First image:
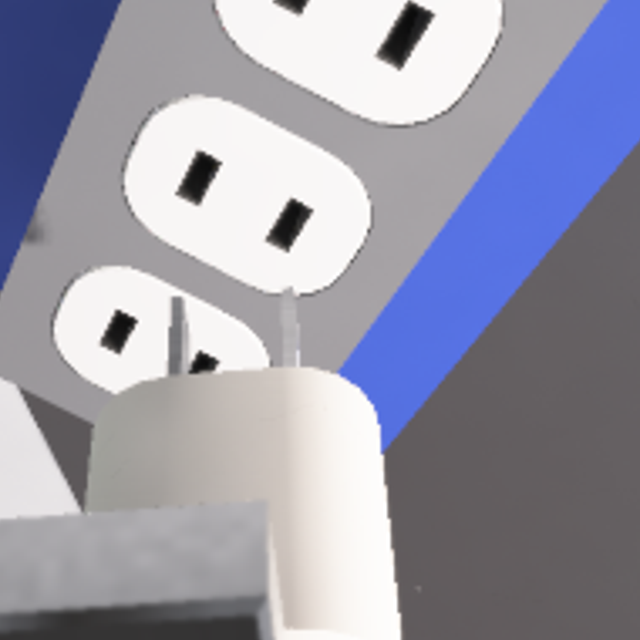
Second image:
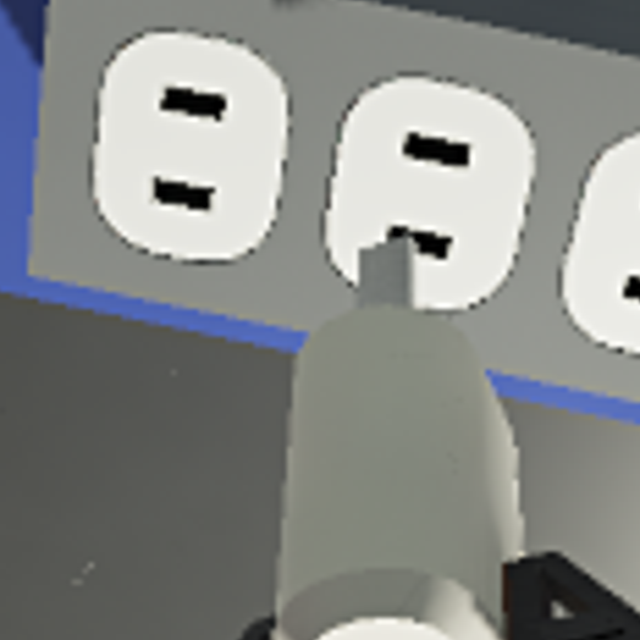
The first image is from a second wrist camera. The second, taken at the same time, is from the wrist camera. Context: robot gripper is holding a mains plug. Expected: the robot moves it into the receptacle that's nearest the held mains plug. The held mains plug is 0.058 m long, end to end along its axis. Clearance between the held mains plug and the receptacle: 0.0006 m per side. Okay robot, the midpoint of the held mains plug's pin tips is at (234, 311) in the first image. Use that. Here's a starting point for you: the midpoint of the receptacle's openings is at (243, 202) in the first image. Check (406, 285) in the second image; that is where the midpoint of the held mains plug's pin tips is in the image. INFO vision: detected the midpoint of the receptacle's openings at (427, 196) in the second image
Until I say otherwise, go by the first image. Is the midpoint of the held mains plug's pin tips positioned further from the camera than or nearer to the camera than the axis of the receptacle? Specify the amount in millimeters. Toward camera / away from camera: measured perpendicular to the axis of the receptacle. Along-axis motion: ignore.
0 mm
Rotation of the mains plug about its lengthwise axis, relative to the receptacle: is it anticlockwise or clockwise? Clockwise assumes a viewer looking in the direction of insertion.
Anticlockwise
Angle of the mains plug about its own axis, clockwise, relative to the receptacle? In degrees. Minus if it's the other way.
-29
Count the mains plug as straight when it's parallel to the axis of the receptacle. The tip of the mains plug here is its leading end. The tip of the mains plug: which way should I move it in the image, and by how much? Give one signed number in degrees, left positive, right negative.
-13°
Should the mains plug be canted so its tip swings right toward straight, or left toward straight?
Right
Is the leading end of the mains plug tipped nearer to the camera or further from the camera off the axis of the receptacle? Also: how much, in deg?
7° further
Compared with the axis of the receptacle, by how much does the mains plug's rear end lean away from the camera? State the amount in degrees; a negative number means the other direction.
-7
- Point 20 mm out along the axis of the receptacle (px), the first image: (199, 305)
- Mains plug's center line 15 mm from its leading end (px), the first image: (235, 397)
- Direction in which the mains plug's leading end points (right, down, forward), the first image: [0.01, -0.68, 0.73]
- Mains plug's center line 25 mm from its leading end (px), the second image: (406, 436)
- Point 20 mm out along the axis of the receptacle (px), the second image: (410, 260)
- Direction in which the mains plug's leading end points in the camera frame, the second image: [0.01, -0.68, 0.73]
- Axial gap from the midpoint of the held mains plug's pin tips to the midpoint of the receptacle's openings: 18 mm
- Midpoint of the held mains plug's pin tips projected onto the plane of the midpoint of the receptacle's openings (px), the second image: (421, 226)
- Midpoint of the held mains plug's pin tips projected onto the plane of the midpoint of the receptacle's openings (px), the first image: (272, 216)
